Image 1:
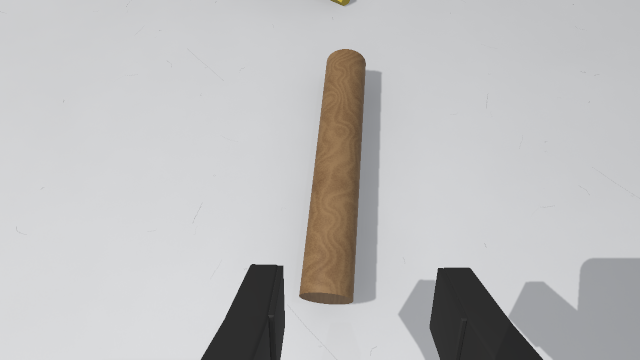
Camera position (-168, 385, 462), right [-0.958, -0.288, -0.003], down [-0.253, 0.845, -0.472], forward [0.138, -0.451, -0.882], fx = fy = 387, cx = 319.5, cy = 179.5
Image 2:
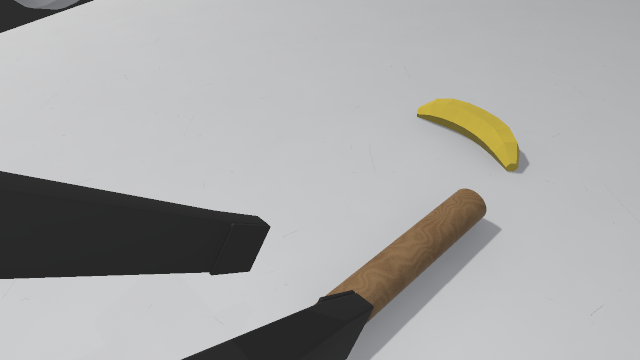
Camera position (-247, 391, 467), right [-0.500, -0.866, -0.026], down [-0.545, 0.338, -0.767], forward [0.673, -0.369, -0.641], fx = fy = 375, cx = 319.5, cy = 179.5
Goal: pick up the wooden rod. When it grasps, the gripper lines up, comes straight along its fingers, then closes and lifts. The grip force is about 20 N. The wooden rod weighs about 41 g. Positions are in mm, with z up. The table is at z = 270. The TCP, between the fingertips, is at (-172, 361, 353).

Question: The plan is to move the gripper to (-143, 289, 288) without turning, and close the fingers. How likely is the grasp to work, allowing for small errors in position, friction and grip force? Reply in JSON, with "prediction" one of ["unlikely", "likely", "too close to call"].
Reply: {"prediction": "likely"}

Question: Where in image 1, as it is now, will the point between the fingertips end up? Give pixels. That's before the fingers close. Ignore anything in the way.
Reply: (327, 169)

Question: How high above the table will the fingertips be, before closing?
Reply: 18 mm

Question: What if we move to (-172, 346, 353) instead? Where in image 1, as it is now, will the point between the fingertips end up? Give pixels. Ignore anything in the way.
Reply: (373, 247)

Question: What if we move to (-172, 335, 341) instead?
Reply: (374, 227)
